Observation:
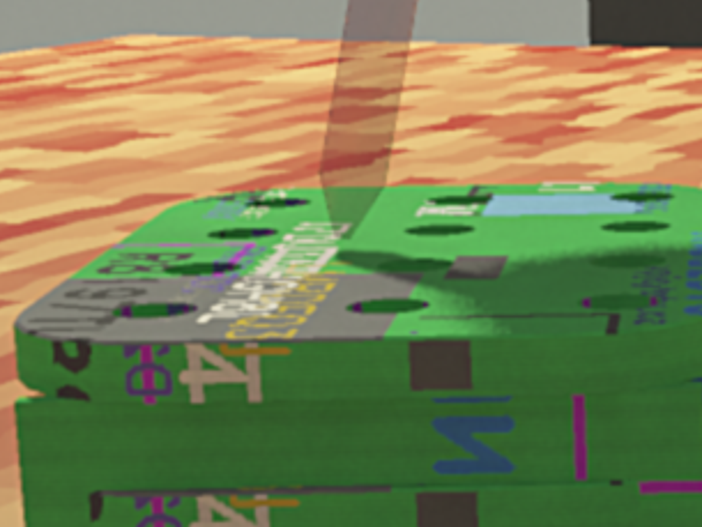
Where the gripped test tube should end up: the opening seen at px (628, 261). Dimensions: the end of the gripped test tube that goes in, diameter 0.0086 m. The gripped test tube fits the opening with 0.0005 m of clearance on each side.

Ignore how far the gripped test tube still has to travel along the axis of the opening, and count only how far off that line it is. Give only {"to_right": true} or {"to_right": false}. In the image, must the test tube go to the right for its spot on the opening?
{"to_right": true}
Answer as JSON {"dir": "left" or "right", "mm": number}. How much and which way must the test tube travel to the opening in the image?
{"dir": "right", "mm": 35.9}
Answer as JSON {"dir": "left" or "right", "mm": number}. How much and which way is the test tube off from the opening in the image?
{"dir": "left", "mm": 35.9}
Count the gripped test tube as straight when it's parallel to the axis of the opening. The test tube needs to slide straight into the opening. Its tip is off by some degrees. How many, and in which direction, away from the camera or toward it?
6 degrees, toward the camera.
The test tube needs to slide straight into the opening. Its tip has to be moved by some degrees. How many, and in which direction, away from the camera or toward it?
6 degrees, away from the camera.
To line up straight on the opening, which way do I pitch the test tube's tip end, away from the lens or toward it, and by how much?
Away from the lens, 6°
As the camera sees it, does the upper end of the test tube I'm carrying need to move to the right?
No
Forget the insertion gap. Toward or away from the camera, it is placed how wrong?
Too far away from the camera
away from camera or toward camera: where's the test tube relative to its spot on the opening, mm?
away from camera, 15.9 mm
